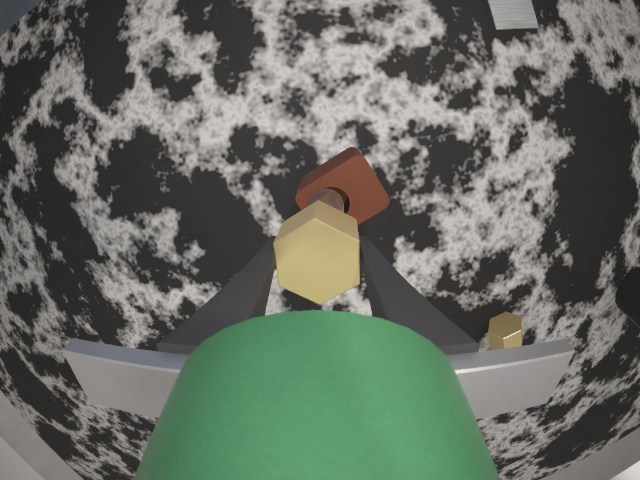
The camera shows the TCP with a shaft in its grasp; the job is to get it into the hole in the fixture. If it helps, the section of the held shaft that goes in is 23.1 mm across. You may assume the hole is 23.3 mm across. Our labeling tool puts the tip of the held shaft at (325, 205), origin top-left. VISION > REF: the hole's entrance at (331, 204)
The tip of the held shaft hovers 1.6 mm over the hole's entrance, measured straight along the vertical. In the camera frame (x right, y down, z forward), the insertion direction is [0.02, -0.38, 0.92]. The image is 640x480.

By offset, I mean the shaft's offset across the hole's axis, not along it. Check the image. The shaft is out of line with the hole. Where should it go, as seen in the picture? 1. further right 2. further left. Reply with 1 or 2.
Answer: 1

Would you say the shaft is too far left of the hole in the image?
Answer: Yes

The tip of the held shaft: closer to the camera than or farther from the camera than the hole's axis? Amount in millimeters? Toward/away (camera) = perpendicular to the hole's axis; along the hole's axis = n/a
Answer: 0 mm

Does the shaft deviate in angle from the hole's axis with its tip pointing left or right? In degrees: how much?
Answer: Right, 2°

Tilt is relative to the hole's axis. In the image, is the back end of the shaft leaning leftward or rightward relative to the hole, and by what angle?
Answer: Leftward, 2°

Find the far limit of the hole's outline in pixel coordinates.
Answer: (332, 221)

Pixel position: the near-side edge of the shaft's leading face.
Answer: (325, 188)

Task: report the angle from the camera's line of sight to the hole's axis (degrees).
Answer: 16°

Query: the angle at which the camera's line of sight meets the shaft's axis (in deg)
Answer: 17°

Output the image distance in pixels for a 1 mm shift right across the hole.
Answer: 1.5

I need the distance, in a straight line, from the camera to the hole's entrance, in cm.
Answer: 21.4 cm

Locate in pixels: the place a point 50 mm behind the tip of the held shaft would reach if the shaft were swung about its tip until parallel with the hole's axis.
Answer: (325, 234)

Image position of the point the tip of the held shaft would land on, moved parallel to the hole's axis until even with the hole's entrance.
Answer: (325, 205)

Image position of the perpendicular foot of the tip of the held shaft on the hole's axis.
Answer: (331, 205)
